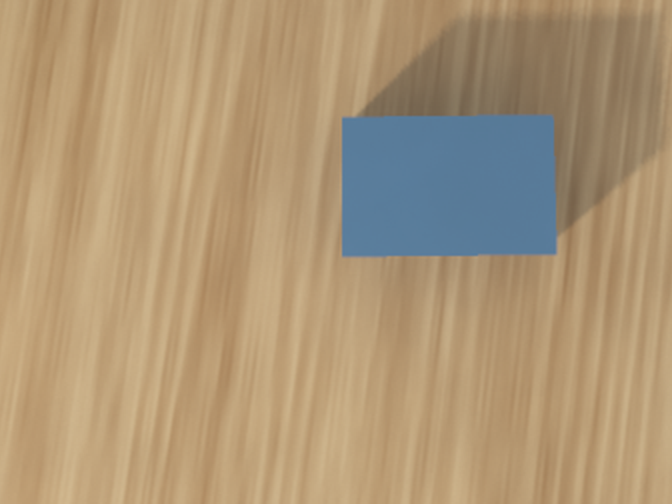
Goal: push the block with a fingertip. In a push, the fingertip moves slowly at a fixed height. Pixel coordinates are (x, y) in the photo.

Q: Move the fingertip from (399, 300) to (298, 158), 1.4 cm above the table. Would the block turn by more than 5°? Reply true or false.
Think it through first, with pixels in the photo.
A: In the photo, it goes mostly up.
The center of mass is at (446, 185).
The push's line passes left of the center of mass.
Pushing up, left of the center of mass, turns it clockwise.
Answer: true
